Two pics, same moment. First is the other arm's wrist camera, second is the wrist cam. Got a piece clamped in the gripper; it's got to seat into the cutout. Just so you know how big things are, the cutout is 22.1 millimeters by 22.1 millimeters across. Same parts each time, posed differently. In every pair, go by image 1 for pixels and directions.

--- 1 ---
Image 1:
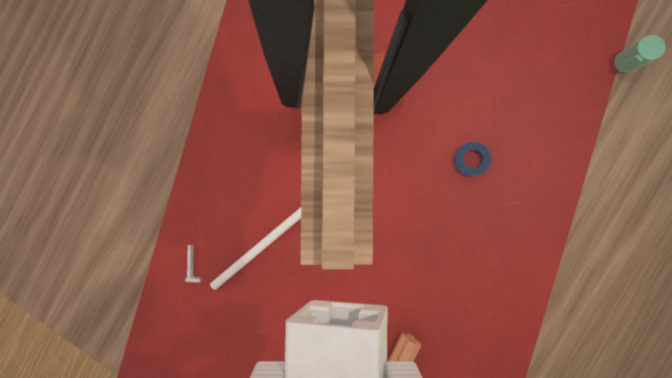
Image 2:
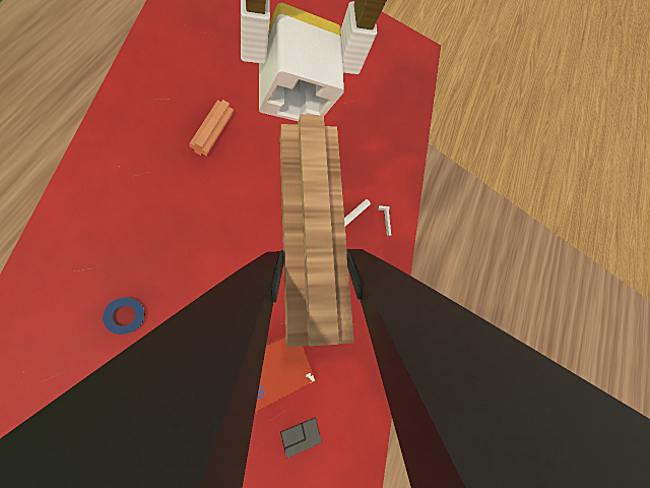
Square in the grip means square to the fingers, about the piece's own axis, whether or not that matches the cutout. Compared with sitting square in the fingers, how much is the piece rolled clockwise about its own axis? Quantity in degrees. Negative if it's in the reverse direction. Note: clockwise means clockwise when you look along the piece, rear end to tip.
+8

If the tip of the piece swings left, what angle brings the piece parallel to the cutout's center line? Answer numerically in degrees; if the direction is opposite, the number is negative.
+1

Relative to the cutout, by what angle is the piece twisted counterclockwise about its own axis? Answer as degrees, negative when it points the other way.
+17

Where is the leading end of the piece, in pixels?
[335, 261]

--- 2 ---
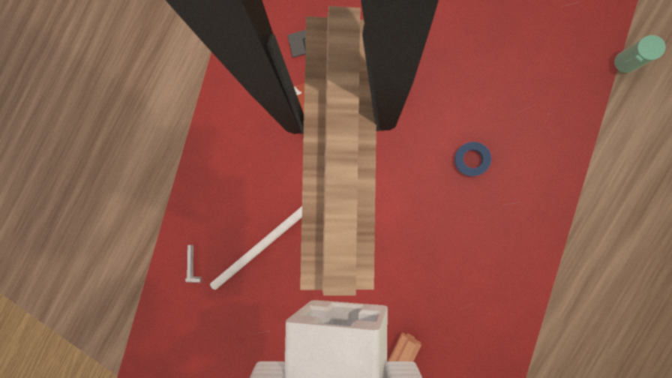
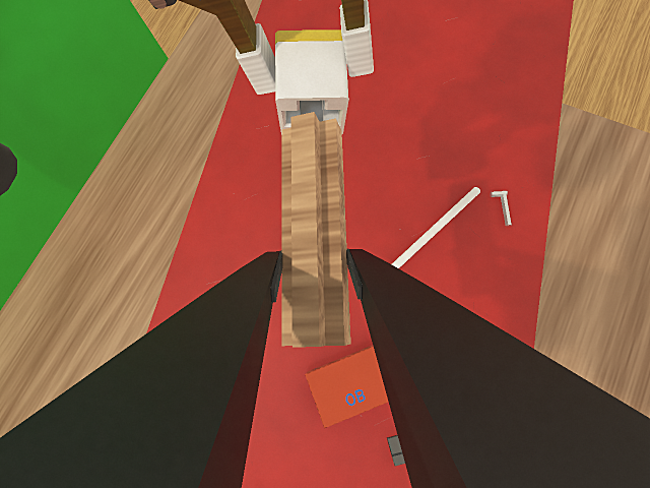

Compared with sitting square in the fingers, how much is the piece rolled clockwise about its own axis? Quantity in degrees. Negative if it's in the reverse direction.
-19

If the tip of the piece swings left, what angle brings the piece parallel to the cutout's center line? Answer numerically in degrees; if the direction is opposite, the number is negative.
0

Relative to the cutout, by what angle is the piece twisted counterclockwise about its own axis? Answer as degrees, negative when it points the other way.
+19

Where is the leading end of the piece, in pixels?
[336, 286]

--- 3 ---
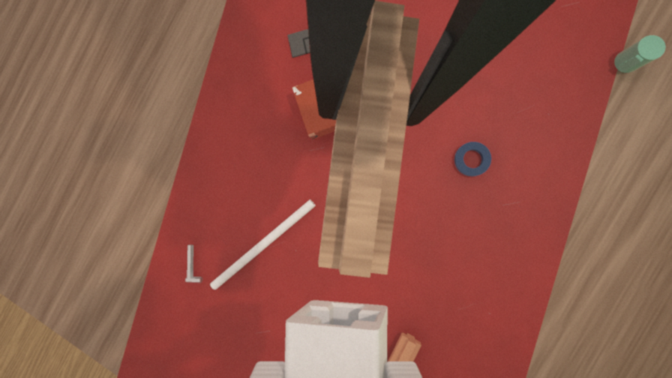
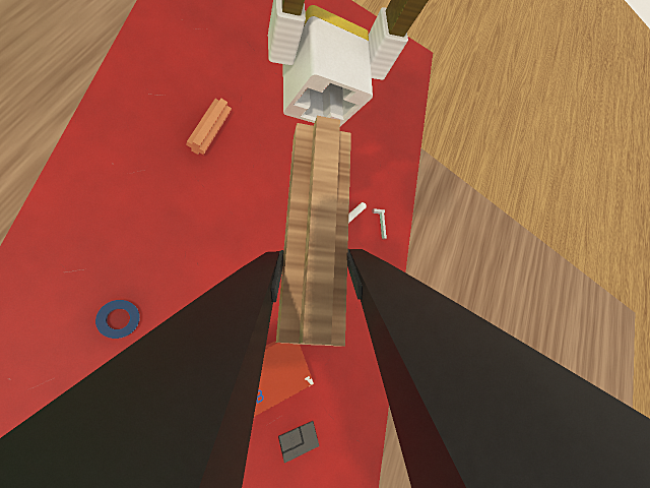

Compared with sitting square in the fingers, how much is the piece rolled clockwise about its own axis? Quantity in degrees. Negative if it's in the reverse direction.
+12

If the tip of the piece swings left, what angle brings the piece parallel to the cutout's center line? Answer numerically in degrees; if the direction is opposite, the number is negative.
-6

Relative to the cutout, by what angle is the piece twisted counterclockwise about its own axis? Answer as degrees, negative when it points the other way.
+17

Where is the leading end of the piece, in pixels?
[351, 267]

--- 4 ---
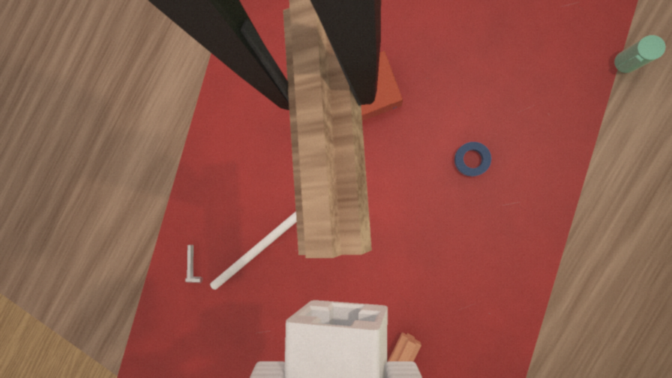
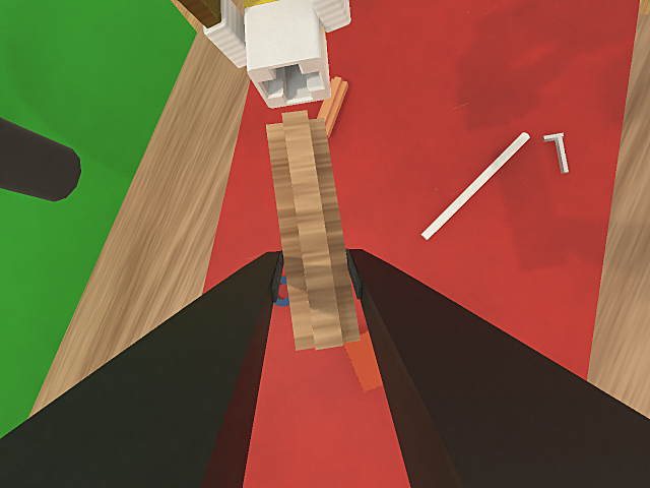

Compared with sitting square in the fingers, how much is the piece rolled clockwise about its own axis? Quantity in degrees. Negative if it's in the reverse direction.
+1

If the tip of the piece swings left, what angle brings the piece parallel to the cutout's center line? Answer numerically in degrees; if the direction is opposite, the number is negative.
+5

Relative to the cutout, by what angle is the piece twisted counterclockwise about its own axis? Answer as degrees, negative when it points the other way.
-12

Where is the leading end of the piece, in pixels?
[334, 252]

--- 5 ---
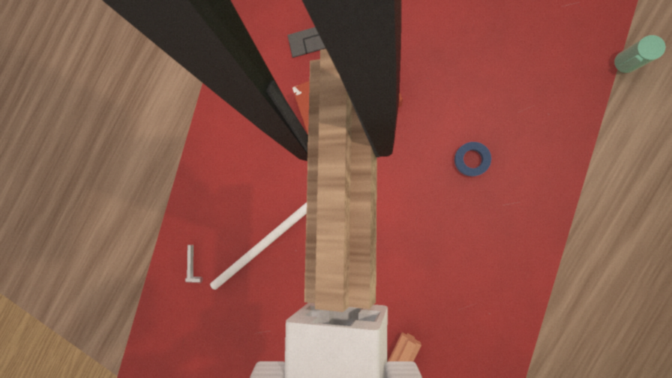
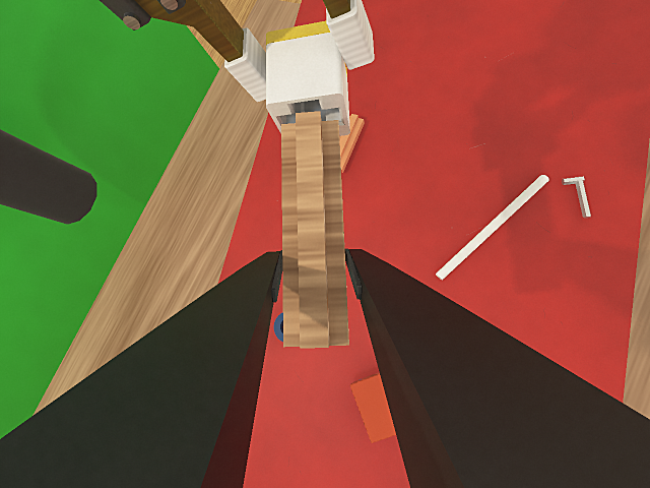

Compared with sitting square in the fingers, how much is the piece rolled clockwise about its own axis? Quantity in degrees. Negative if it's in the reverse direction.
-6

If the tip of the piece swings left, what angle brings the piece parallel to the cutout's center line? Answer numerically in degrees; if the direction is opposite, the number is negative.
0

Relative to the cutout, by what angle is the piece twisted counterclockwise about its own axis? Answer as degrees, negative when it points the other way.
-6

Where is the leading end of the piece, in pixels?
[340, 302]
